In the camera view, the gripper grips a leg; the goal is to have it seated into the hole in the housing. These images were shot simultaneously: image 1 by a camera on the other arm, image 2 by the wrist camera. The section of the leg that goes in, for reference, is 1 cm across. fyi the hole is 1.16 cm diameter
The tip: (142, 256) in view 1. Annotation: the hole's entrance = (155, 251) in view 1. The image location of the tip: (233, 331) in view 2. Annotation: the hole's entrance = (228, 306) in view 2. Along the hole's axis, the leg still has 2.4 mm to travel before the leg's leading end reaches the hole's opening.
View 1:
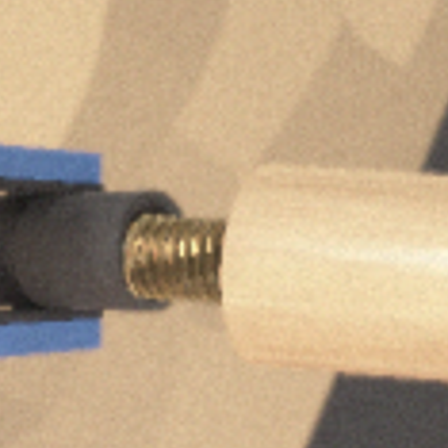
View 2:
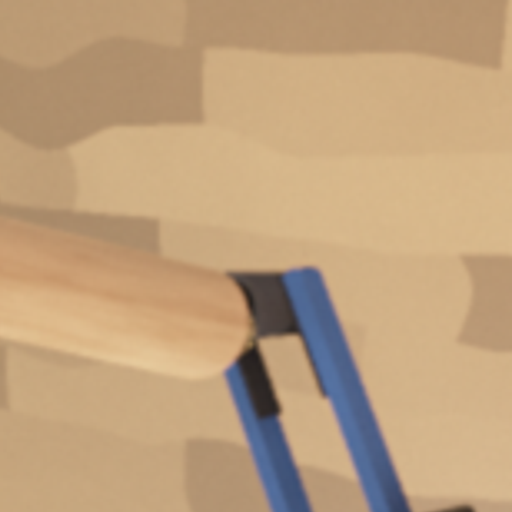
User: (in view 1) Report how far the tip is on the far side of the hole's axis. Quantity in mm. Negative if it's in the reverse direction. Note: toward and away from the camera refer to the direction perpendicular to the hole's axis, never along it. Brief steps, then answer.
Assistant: View 1: tip at (142, 256), hole at (155, 251)
View 2: tip at (233, 331), hole at (228, 306)
Let g be the gap along the axis, d the offset away from view 1's camera, and s the offset downward in view 1
s ≈ 0.6 mm
In view 1 it looks -1.5 mm out along the axis: 0.8 g + 0.6 d = -1.5
In view 2 it looks 5.2 mm across the axis (down is positive): -0.95 d - 0.3 s = 5.2
Solving: g = 2.4 mm, d = -5.7 mm
=> -5.7
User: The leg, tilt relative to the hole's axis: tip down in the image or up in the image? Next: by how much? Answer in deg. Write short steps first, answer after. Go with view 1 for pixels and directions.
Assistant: Tip at (142, 256)
30 mm back along its center line: (391, 274)
If it were straight, that would be at (375, 257)
The difference has a component of 16.8 px down in the image
At about 9.71 px/mm, that's 16.8 / 9.71 = 1.7 mm
Its rear end leans asin(1.7 / 30) = 3° that way, so its tip points up in the image
=> up, 3°
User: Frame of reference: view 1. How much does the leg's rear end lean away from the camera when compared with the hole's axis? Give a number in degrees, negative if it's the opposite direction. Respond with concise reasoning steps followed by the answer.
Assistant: Tip at (142, 256)
30 mm back along its center line: (391, 274)
If it were straight, that would be at (375, 257)
The difference has a component of 19.0 px away from the camera
At about 4.52 px/mm, that's 19.0 / 4.52 = 4.2 mm
Its rear end leans asin(4.2 / 30) = 8° that way, so its tip points towards the camera
=> +8
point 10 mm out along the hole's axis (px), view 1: (223, 251)
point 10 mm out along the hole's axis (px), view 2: (204, 307)
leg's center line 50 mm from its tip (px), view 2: (97, 299)
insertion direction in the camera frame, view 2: [0.65, 0.01, 0.76]
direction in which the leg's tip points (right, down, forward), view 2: [0.64, 0.16, 0.75]
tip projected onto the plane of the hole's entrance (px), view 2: (239, 330)
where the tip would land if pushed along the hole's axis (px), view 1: (126, 256)
